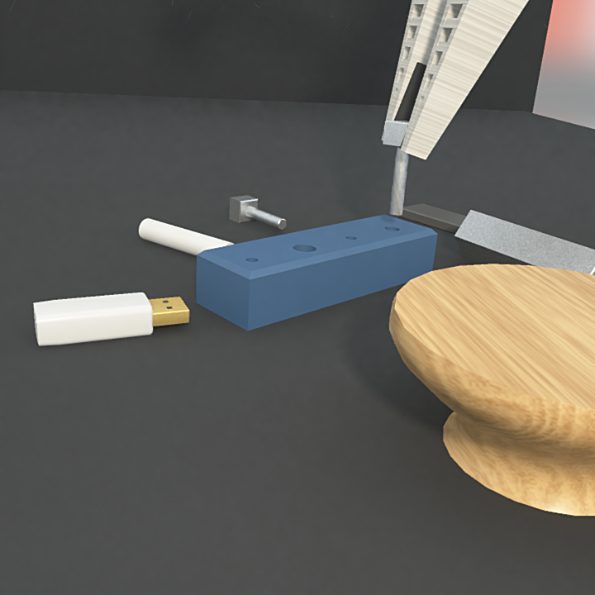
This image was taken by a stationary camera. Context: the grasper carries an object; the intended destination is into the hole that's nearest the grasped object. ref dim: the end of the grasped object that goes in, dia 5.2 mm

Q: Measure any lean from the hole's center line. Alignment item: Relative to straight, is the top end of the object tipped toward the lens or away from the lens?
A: The top end is tipped 4° away from the lens.
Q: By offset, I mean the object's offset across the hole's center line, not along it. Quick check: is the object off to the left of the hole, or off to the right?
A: It's off to the right.
